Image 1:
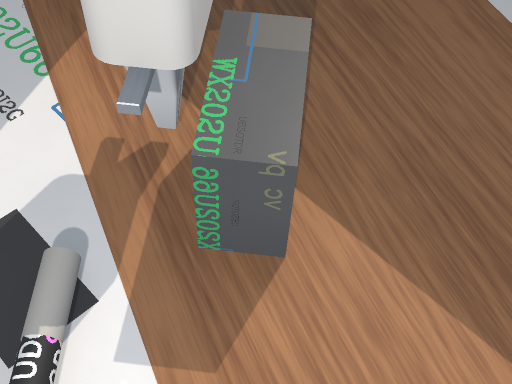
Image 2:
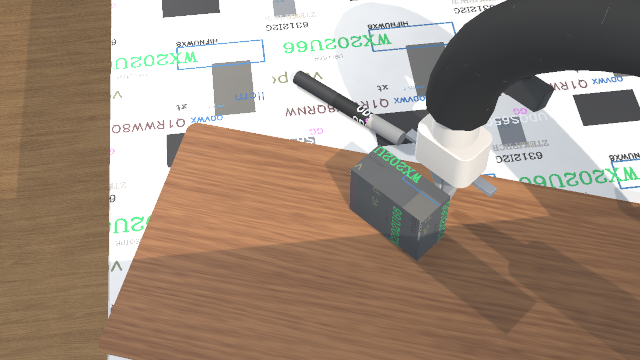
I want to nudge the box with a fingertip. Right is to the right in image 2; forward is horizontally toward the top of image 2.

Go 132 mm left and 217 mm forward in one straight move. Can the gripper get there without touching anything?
No.
